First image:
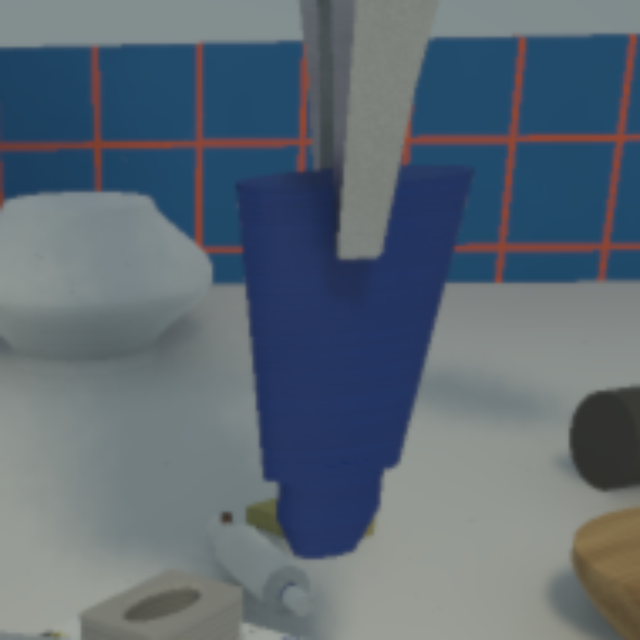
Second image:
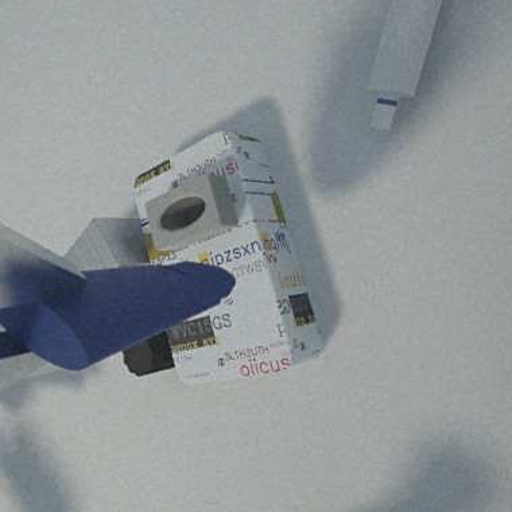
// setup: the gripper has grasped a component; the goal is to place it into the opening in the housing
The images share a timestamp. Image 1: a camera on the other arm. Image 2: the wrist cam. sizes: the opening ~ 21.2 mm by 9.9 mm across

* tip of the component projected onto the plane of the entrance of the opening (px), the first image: (322, 604)
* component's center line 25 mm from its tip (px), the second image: (161, 289)
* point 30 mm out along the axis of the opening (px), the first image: (161, 451)
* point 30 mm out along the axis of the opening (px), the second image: (117, 211)
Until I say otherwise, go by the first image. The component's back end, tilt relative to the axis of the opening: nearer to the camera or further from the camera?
nearer
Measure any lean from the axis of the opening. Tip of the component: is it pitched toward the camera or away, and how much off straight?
Away, 5°
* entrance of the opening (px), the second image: (180, 213)
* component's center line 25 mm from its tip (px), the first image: (336, 424)
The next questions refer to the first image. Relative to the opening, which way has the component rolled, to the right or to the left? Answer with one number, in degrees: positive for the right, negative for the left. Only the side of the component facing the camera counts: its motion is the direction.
-33
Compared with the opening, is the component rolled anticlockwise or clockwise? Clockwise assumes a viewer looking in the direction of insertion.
clockwise
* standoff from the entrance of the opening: 1.1 cm
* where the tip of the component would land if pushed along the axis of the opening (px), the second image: (239, 274)
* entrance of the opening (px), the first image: (162, 601)
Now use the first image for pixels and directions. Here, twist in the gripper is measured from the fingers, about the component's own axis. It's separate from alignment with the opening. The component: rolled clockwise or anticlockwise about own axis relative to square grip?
anticlockwise
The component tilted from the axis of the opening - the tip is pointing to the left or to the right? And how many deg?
2° left
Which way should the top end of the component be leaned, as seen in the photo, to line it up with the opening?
Left
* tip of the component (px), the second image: (218, 276)
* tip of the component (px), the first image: (324, 550)
